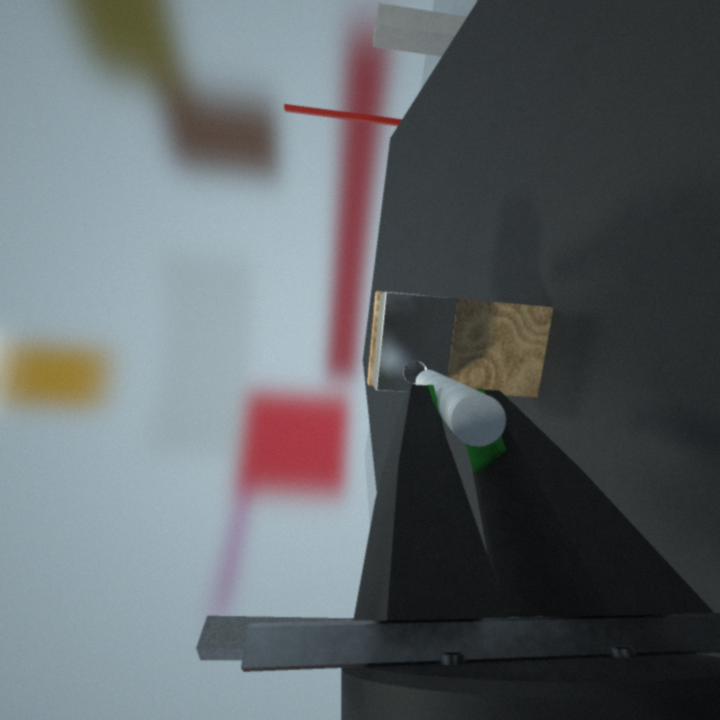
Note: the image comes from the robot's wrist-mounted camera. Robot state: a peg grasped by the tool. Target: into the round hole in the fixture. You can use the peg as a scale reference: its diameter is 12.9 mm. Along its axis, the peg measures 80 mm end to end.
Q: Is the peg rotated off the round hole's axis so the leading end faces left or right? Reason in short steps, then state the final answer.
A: Leading end at (428, 382)
50 mm back along its center line: (450, 399)
If it were straight, that would be at (472, 412)
The difference has a component of 21.6 px left
At about 2.85 px/mm, that's 21.6 / 2.85 = 7.6 mm
Its rear end leans asin(7.6 / 50) = 9° that way, so its leading end points right
Final answer: right
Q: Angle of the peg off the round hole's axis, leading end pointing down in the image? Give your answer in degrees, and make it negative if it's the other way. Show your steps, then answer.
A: Leading end at (428, 382)
50 mm back along its center line: (450, 399)
If it were straight, that would be at (472, 412)
The difference has a component of 13.0 px up in the image
At about 2.82 px/mm, that's 13.0 / 2.82 = 4.6 mm
Its rear end leans asin(4.6 / 50) = 5° that way, so its leading end points down in the image
Final answer: 5
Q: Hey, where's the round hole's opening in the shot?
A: (414, 372)
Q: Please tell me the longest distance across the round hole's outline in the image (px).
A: 23 px
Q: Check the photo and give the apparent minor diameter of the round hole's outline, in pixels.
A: 21 px
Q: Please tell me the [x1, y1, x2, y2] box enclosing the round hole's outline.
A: [403, 361, 425, 383]
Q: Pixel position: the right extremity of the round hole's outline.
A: (425, 372)
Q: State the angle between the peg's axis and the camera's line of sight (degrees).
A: 11 degrees
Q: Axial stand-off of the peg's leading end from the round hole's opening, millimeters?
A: 30.0 mm
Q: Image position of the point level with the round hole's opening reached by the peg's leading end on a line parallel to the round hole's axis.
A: (413, 372)
